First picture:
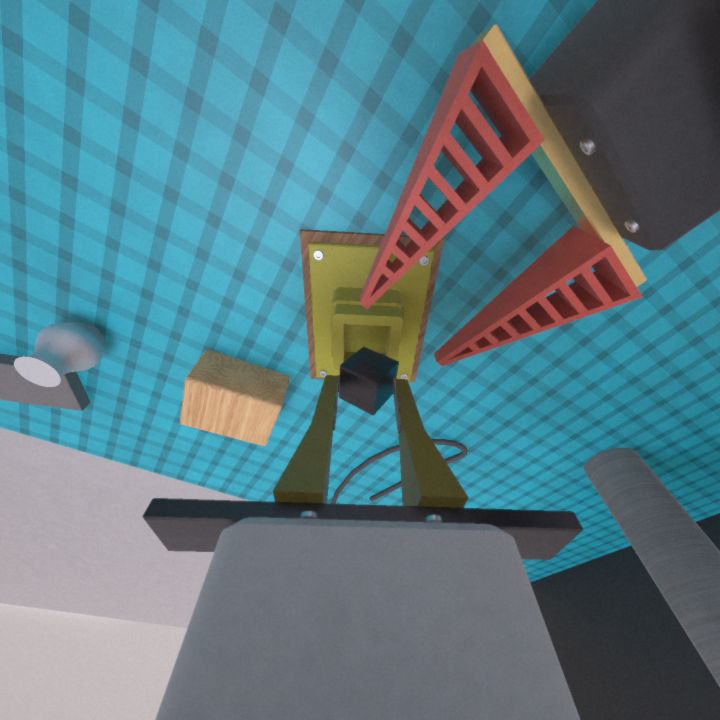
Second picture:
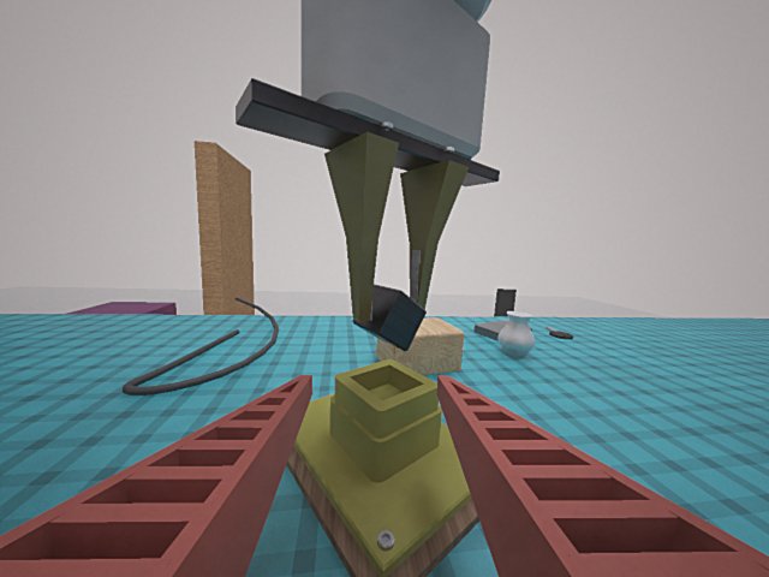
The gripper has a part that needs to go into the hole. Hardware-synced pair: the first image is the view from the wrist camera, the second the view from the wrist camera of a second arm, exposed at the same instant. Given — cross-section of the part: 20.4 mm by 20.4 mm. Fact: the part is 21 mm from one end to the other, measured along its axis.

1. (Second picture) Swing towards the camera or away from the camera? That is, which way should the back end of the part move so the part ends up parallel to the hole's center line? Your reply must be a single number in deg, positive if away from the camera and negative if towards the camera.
-22
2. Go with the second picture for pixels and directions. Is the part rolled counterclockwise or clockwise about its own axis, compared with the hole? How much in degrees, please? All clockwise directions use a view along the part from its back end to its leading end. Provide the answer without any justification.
Clockwise, 1 degree
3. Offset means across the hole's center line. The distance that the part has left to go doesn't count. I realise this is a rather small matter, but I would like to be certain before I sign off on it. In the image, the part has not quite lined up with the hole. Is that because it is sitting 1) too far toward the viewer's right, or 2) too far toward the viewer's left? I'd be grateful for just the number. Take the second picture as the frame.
2
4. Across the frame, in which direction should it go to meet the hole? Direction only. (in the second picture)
right
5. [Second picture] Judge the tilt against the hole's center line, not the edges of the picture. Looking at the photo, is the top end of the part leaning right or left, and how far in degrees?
Right, 25°
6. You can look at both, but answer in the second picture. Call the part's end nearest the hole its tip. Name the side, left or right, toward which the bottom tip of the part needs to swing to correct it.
right
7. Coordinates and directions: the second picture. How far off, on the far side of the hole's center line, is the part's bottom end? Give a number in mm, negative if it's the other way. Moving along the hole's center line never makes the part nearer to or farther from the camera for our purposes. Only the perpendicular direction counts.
-5
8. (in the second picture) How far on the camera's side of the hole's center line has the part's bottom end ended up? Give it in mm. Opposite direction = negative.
5
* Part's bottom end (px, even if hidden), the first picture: (379, 369)
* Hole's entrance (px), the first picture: (366, 345)
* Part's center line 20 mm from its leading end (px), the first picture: (357, 390)
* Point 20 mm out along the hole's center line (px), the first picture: (366, 366)
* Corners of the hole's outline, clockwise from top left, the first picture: (343, 324), (391, 326), (386, 364), (343, 362)
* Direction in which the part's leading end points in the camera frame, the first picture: [0.54, -0.49, 0.68]
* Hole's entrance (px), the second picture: (386, 380)
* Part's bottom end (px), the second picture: (378, 337)
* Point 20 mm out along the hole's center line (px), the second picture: (388, 340)
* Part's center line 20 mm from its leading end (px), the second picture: (398, 299)
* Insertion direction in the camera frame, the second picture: [-0.05, 0.99, 0.15]
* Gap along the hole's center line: 23 mm
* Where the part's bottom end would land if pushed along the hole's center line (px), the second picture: (376, 384)
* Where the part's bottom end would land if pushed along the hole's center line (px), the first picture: (378, 344)
